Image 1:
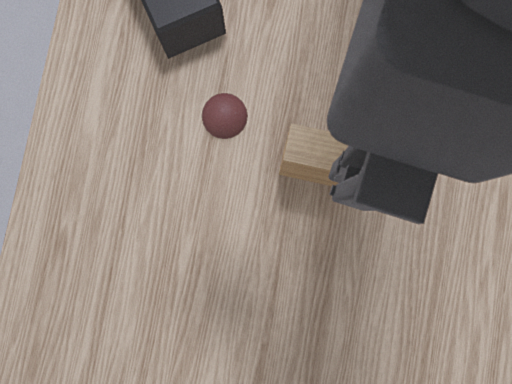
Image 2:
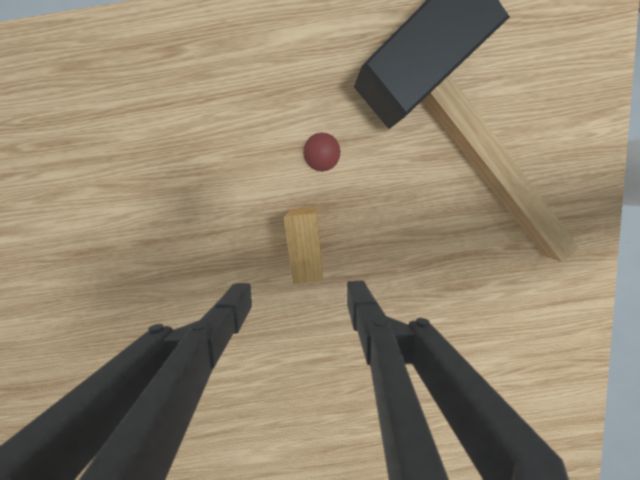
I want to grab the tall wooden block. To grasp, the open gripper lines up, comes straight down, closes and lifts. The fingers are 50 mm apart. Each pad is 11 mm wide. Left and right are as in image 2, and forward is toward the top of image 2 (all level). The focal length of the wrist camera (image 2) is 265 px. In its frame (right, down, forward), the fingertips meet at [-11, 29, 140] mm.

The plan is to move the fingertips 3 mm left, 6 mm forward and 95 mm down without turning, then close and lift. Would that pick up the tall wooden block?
Yes

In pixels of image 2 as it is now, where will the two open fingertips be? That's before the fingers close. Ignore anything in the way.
[273, 244] and [330, 243]

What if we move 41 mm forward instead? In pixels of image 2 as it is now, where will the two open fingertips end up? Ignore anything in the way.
[247, 217] and [348, 215]

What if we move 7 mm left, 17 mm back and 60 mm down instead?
[262, 284] and [328, 282]

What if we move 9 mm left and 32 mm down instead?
[249, 275] and [327, 273]

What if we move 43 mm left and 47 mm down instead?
[205, 268] and [277, 267]

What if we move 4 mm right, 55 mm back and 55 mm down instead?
[278, 333] and [342, 331]

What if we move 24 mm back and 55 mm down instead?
[270, 295] and [337, 293]

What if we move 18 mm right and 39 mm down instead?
[293, 271] and [367, 270]

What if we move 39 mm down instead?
[265, 272] and [340, 270]
